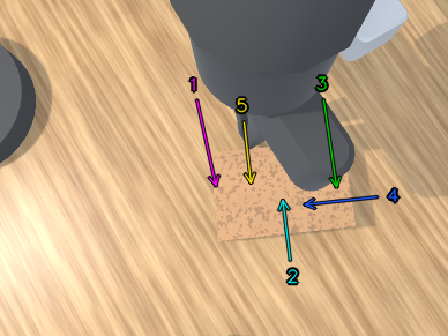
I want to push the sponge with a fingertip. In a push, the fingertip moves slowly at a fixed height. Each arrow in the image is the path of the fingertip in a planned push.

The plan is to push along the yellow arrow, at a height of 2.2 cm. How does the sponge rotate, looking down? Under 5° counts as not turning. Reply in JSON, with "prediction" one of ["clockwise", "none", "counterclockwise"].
{"prediction": "counterclockwise"}
